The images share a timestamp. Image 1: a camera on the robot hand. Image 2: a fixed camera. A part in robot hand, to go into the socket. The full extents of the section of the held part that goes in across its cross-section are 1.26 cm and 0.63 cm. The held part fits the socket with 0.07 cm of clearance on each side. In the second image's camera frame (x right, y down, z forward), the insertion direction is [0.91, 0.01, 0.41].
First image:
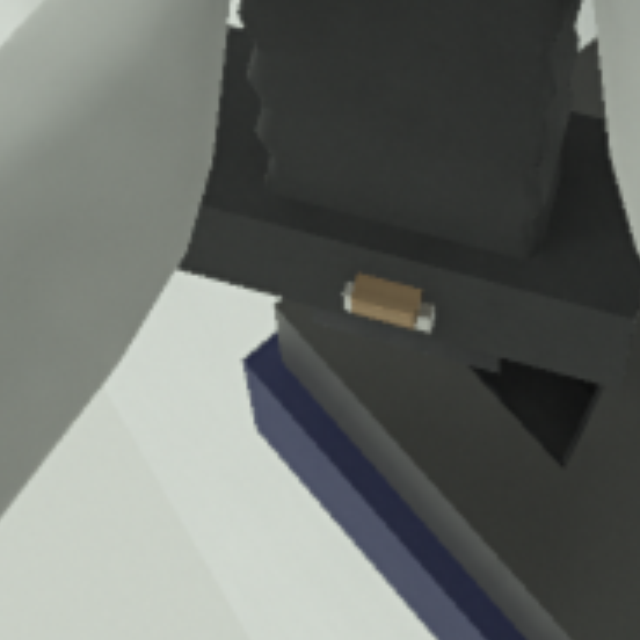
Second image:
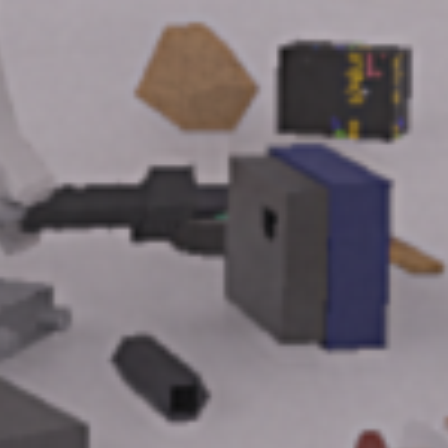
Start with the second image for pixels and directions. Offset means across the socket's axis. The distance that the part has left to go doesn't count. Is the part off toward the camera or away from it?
toward
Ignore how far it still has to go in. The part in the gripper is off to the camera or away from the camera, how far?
To the camera, 5 mm.
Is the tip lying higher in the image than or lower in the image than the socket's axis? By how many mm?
higher, 7 mm
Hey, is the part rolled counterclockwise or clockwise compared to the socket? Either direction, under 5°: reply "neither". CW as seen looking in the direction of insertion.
counterclockwise
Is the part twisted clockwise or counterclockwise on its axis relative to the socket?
counterclockwise
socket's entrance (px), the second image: (269, 223)
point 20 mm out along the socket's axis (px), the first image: (543, 242)
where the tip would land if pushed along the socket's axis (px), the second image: (274, 200)
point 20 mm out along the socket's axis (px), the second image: (199, 227)
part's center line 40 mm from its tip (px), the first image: (413, 33)
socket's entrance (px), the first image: (530, 347)
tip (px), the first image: (418, 306)
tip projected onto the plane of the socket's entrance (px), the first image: (418, 376)
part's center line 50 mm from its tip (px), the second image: (41, 209)
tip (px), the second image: (224, 202)
